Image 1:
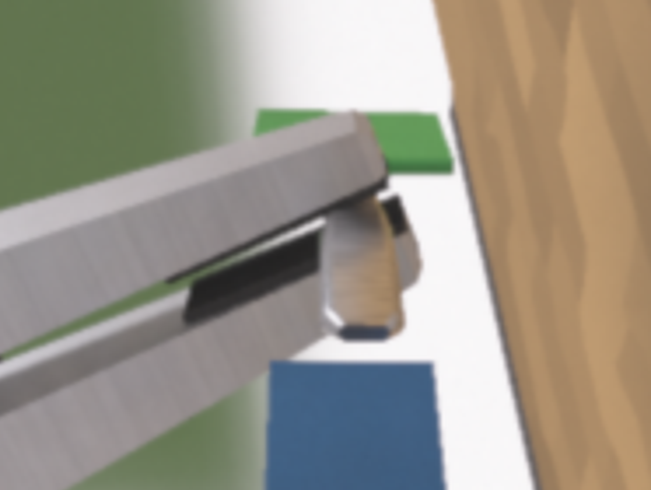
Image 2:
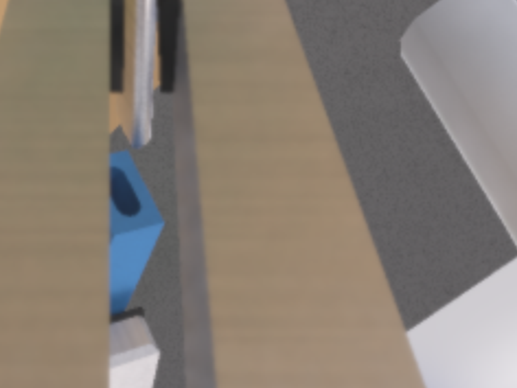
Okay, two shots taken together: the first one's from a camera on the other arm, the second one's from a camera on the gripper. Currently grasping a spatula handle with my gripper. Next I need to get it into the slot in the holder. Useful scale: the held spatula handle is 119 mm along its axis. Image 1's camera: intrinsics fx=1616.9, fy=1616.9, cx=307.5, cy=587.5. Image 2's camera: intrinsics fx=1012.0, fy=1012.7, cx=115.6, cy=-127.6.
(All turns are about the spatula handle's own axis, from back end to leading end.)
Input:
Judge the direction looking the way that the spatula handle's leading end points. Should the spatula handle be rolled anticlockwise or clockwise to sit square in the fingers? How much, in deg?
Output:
Clockwise, 24 degrees
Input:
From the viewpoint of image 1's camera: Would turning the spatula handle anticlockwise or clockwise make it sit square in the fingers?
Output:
Anticlockwise
